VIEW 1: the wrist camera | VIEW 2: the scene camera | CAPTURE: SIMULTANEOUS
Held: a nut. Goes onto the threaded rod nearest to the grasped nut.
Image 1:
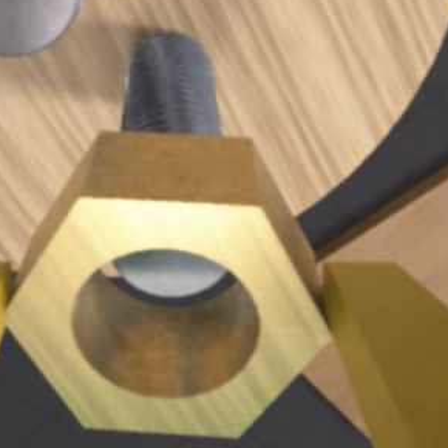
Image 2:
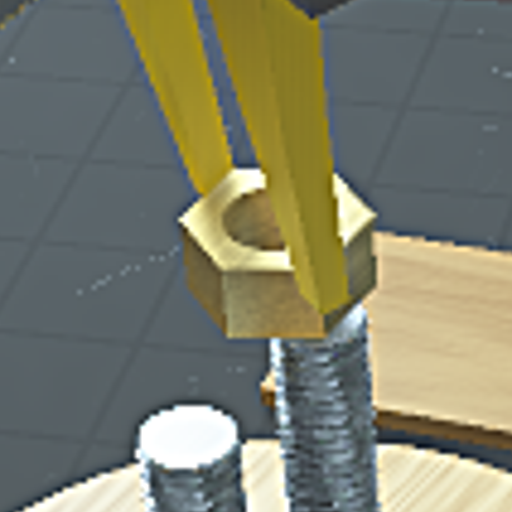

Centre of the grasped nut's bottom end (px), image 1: (171, 242)
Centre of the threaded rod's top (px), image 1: (172, 247)
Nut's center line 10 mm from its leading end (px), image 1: (166, 302)
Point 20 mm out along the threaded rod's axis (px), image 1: (173, 369)
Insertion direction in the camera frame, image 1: [0.01, -0.45, 0.89]
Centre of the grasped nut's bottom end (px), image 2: (282, 288)
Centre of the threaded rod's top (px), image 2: (317, 315)
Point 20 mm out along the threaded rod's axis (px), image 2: (309, 209)
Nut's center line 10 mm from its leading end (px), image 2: (277, 236)
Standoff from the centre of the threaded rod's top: 7.6 mm
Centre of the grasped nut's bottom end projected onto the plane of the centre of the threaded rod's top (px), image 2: (285, 327)
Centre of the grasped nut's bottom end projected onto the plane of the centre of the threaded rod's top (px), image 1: (171, 204)
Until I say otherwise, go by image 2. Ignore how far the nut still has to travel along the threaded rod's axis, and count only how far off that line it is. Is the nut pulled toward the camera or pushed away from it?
pulled
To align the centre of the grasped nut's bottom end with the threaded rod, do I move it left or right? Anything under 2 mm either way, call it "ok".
Right
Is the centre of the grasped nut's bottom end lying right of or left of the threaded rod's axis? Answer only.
Left
